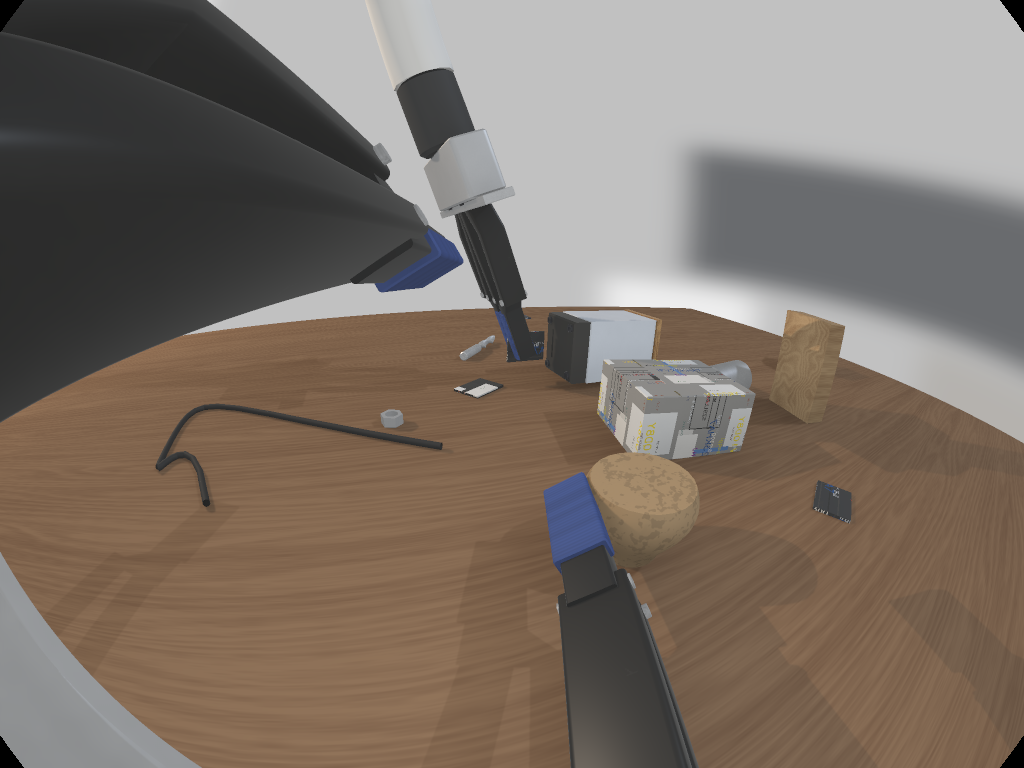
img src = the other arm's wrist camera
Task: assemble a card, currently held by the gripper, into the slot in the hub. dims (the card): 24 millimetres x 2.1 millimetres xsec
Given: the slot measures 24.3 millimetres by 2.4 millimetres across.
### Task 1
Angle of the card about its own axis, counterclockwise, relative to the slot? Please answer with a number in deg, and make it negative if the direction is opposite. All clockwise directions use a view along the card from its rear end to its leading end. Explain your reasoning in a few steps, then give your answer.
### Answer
Across its leading end, its midline runs from (542, 359) to (544, 331)
Matched to the slot, that would run from (542, 359) to (544, 331)
So it's rolled about 0°
=> 0
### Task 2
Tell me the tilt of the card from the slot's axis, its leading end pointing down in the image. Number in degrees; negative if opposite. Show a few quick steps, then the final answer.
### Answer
Leading end at (543, 345)
30 mm back along its center line: (509, 347)
If it were straight, that would be at (509, 347)
The difference has a component of 0.0 px down in the image
At about 1.25 px/mm, that's 0.0 / 1.25 = 0.0 mm
Its rear end leans asin(0.0 / 30) = 0° that way
=> 0
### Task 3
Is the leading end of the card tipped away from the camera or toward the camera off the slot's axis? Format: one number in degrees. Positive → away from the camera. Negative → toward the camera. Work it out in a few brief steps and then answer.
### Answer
If it were straight, the card would be seen about 64° from end-on
It's seen about 64° from end-on
Its rear end leans 64 - 64 = 0°
=> 0
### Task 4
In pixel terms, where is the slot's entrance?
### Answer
(552, 343)
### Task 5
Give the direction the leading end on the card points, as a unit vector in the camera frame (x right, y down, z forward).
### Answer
[0.93, -0.10, 0.36]
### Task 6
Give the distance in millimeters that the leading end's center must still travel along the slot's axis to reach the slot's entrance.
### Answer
8.4 mm
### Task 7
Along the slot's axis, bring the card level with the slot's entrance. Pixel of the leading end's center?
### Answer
(552, 344)
